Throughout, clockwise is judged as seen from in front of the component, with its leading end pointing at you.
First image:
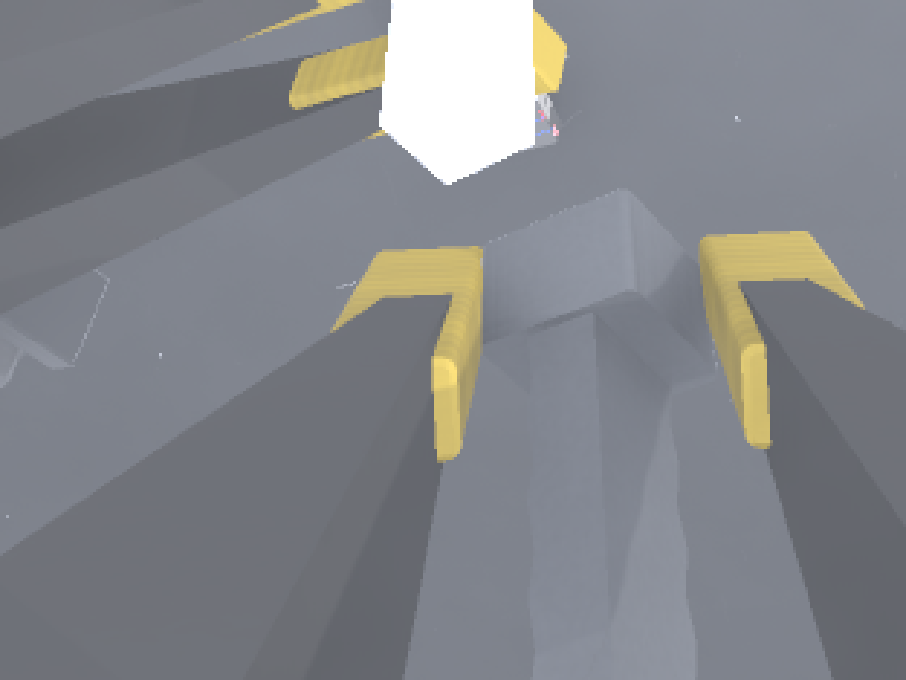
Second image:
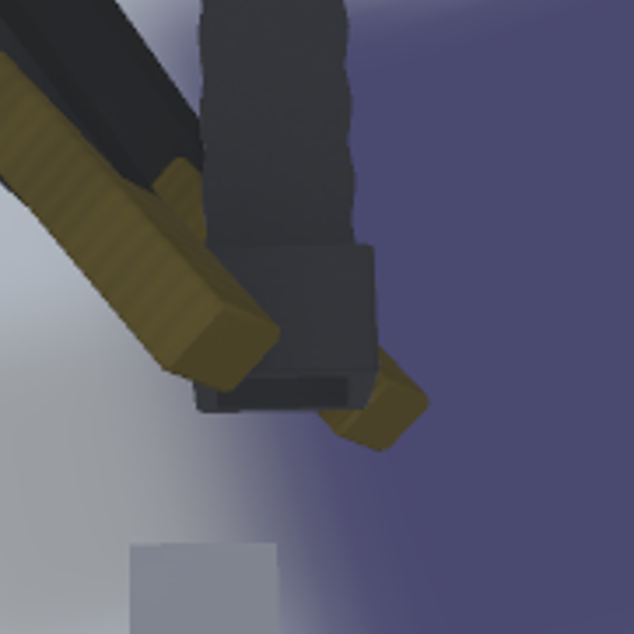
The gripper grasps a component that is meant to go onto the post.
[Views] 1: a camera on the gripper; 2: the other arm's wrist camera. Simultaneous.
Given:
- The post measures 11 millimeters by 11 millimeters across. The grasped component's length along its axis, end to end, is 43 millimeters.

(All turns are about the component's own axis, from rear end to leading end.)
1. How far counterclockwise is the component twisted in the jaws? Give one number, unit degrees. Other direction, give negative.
-29
